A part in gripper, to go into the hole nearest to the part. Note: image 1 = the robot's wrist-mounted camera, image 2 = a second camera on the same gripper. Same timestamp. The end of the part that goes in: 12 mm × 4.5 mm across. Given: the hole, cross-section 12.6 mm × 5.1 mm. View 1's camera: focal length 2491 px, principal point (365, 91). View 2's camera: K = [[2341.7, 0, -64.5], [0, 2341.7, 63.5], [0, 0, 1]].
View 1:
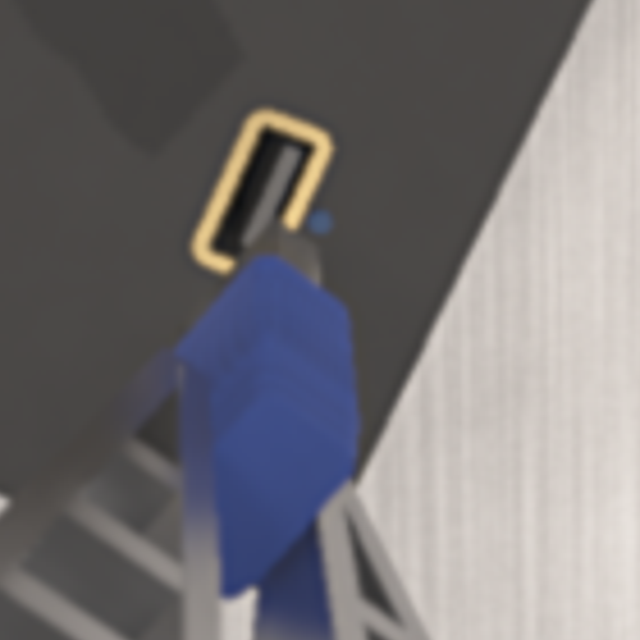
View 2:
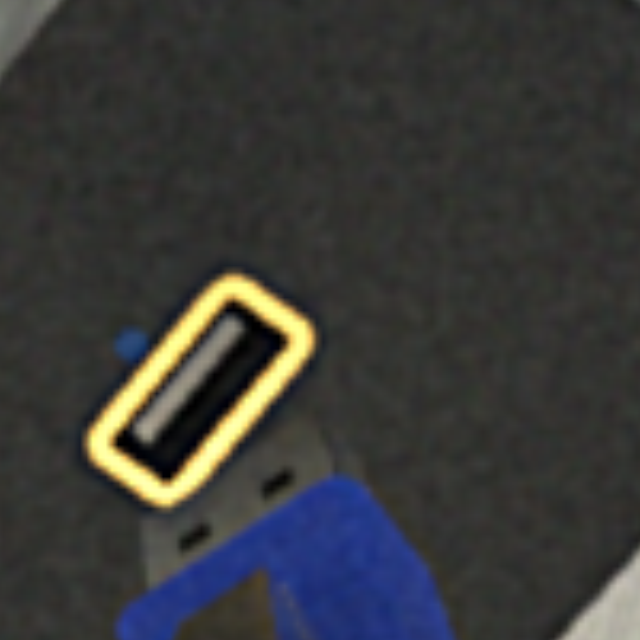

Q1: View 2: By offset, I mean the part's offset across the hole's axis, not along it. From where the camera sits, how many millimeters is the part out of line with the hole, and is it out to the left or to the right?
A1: 1 mm, to the right

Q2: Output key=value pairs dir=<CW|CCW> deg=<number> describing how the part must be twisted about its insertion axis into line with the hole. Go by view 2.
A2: dir=CCW deg=16

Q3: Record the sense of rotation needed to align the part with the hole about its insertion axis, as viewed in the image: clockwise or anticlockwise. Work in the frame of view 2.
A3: anticlockwise
